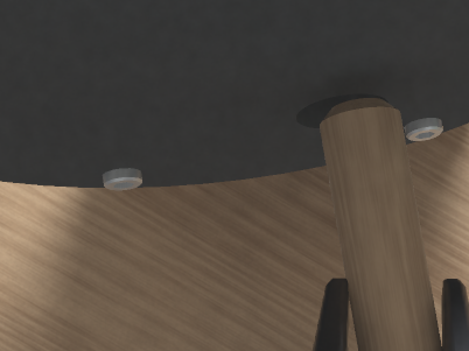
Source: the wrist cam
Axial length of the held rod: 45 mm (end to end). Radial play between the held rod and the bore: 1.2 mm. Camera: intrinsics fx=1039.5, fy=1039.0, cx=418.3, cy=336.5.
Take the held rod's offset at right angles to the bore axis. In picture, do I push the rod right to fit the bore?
No
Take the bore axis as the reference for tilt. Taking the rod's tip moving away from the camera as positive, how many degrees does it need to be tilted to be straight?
4°
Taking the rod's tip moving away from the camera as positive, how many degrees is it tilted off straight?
-4°
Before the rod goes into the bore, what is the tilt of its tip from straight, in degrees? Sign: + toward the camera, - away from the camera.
+4°
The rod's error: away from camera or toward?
Toward the camera.
